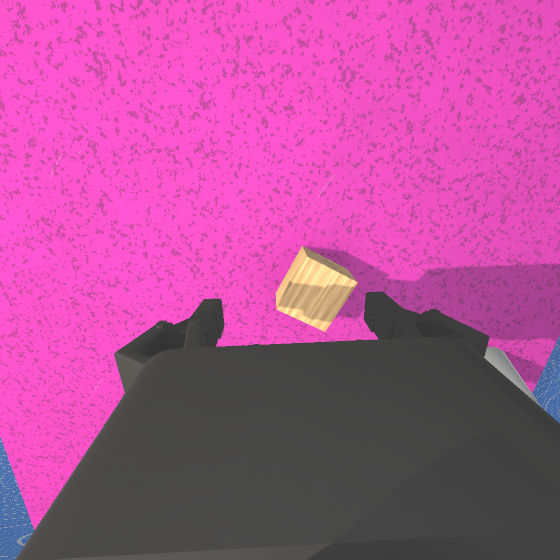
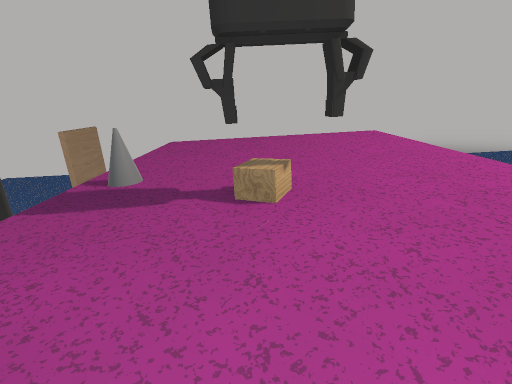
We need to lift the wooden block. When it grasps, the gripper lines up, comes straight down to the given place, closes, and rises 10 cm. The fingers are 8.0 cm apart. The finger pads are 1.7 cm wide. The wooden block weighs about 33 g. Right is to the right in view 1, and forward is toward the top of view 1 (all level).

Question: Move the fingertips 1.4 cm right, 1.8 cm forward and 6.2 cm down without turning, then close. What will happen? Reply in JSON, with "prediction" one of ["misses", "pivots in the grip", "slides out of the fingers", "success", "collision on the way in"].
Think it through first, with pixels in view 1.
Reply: Open fingertips: [253, 251] and [359, 247]
Their height above the table: 0.7 cm
Way in: clear.
The fingers overlap it by 2.3 cm from their tips.
They meet a corner or a slope.
That's too steep for friction to hold.
Answer: {"prediction": "slides out of the fingers"}
